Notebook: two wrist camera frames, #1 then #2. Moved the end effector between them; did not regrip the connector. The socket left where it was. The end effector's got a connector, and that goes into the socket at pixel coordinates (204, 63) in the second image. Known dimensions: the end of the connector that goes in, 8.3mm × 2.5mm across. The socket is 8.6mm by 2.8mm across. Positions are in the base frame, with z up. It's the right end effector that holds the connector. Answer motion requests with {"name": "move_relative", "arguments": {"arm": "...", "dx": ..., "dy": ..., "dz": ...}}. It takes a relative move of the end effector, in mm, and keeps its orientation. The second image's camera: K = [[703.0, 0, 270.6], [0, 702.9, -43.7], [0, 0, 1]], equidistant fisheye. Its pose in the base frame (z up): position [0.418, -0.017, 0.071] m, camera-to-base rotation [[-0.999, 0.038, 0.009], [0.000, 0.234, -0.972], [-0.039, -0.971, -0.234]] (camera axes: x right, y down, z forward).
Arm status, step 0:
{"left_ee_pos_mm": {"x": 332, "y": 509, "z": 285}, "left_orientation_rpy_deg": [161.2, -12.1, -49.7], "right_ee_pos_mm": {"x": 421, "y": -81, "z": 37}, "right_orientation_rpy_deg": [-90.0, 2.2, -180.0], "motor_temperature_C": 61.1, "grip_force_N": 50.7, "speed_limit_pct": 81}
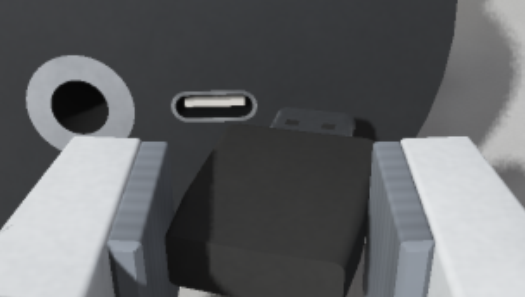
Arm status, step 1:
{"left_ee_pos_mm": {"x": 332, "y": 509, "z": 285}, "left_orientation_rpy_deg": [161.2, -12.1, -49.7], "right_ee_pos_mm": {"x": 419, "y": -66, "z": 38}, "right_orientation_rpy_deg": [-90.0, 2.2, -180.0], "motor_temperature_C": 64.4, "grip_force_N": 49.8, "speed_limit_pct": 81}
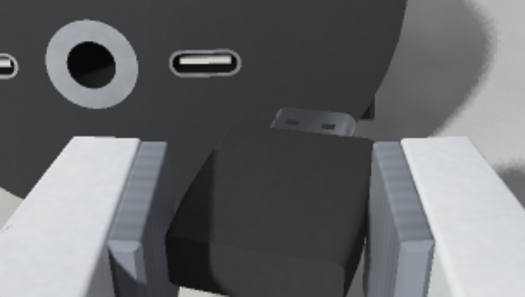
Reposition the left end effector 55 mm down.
{"name": "move_relative", "arguments": {"arm": "left", "dx": 0, "dy": 0, "dz": -55}}

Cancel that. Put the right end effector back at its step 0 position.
{"name": "move_relative", "arguments": {"arm": "right", "dx": 2, "dy": -15, "dz": -1}}
